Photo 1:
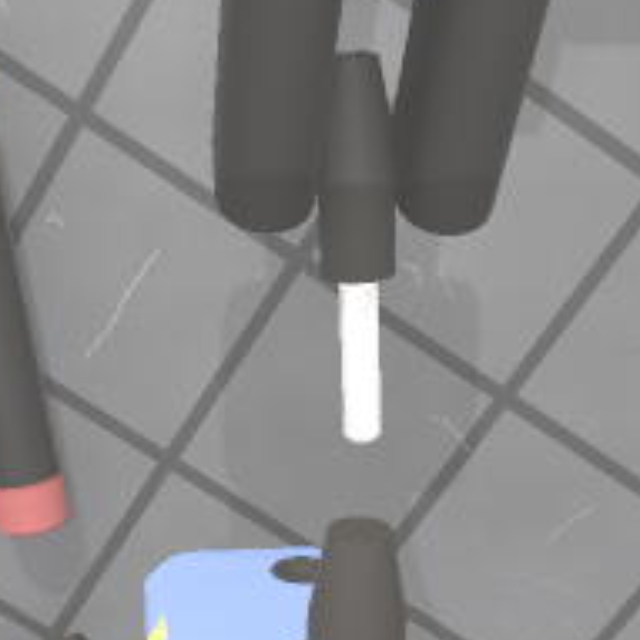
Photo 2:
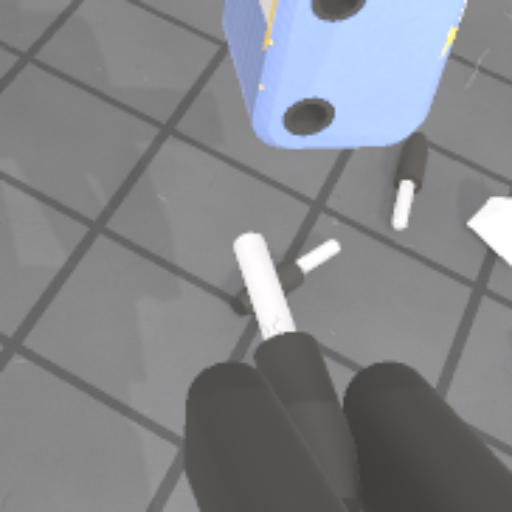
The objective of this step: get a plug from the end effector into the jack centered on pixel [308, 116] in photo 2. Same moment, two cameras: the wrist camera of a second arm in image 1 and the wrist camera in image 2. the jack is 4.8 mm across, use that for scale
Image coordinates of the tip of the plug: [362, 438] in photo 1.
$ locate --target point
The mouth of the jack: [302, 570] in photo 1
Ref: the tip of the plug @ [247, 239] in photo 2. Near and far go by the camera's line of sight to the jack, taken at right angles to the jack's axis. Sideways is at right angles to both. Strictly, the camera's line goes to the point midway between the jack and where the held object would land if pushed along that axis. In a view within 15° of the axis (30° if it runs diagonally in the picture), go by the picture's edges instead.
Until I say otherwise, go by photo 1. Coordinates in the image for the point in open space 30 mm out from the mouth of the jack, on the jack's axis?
[306, 283]
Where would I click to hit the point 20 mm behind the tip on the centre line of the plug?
[357, 254]
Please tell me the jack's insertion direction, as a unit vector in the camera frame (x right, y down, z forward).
[0.00, 0.88, 0.48]
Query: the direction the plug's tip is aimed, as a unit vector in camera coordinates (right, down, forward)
[0.06, 0.87, 0.49]
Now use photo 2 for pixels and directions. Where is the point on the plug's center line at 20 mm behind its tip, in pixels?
[290, 365]
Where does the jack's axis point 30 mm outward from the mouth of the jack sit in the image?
[371, 299]
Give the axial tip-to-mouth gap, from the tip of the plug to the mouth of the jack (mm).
9.5
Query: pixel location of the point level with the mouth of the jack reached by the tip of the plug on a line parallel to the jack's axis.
[233, 186]
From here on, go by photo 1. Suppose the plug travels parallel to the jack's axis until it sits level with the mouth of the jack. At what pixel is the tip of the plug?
[359, 519]
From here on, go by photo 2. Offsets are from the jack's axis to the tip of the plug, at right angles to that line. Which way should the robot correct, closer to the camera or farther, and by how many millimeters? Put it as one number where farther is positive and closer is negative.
-9.2 mm
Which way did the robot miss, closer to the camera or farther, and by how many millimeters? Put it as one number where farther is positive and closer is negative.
+9.2 mm
